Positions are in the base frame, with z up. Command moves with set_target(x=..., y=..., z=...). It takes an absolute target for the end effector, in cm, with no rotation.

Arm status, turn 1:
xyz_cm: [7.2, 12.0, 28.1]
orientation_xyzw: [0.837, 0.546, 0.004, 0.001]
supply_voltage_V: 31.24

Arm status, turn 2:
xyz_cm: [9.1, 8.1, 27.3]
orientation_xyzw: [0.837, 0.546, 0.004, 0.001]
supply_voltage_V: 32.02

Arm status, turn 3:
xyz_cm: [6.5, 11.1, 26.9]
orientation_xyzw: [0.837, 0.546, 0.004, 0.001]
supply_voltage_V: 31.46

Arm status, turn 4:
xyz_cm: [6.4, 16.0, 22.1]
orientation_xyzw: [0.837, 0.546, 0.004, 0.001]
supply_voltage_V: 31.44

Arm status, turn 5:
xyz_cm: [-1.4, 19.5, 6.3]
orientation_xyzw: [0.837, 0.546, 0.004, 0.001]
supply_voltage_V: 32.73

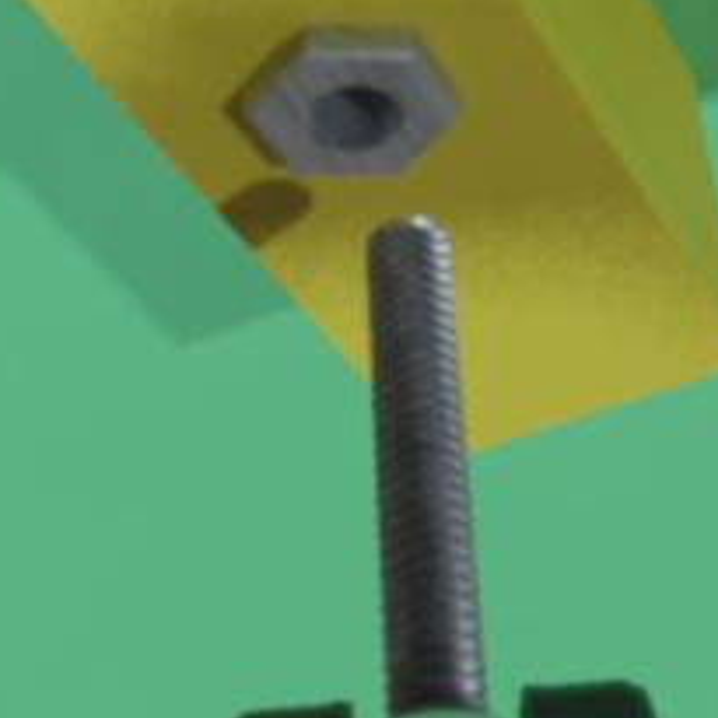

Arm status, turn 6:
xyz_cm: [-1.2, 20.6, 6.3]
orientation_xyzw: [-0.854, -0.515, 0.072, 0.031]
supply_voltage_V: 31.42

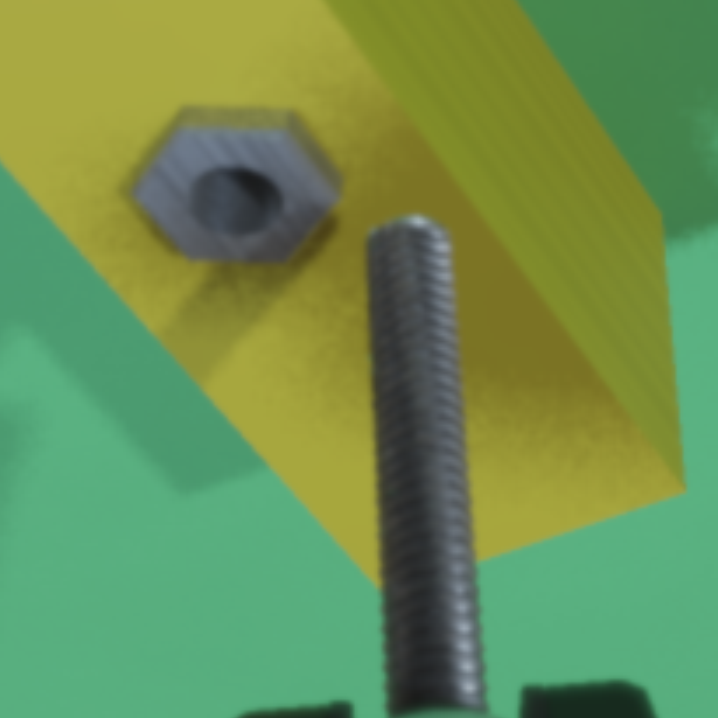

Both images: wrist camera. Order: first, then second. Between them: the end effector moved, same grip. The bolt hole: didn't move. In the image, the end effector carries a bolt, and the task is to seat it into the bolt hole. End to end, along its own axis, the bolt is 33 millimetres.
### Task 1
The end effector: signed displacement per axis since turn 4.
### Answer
[-7.6, 4.6, -15.8]
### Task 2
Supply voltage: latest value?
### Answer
31.42 V
